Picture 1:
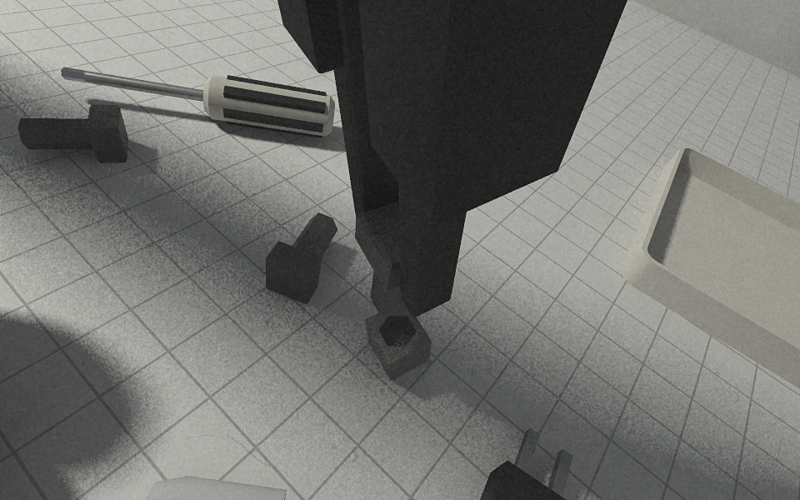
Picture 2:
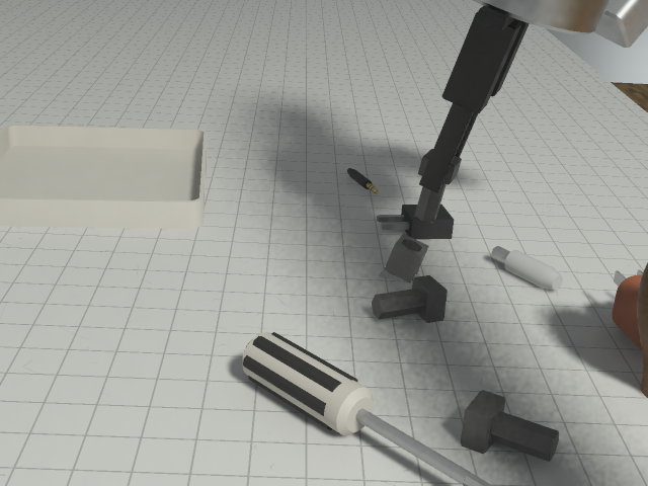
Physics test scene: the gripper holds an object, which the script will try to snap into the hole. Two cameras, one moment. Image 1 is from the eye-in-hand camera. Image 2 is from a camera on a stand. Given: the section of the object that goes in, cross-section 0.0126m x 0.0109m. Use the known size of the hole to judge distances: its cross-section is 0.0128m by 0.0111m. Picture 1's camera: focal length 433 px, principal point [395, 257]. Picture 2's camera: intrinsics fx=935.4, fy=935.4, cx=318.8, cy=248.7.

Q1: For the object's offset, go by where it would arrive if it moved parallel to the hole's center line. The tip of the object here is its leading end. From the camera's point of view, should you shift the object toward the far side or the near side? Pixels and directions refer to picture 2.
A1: The far side
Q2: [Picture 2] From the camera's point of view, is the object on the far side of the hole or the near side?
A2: The near side
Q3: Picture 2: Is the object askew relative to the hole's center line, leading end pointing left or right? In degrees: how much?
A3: right, 7 deg
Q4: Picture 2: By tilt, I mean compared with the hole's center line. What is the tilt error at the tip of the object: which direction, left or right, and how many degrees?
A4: Right, 7°
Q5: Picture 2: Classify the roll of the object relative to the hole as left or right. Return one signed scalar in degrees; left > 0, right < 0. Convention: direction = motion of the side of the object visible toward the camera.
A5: 0
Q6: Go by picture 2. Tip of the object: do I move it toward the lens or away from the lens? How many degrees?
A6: Away from the lens, 4°
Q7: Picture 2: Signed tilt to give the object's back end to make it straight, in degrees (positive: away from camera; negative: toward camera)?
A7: -4°
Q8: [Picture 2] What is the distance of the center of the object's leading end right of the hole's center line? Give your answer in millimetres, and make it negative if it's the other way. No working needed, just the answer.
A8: 1
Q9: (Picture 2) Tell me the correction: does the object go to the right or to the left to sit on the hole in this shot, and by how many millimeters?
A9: To the left, 1 millimeter
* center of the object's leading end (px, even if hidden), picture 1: [390, 299]
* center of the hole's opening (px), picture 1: [397, 330]
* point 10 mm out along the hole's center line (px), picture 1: [397, 317]
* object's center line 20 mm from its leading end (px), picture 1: [398, 263]
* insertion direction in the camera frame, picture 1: [0.02, 0.55, 0.83]
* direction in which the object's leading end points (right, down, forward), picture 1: [-0.11, 0.56, 0.82]
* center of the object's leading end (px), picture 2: [425, 217]
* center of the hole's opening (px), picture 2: [411, 245]
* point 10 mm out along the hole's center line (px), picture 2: [418, 230]
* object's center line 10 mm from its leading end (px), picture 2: [430, 200]
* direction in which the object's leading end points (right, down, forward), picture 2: [-0.22, 0.89, 0.40]
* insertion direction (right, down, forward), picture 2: [-0.31, 0.83, 0.47]
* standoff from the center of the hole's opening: 19 mm
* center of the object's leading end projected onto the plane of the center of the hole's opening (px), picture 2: [412, 247]
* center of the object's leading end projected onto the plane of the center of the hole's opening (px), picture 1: [392, 326]
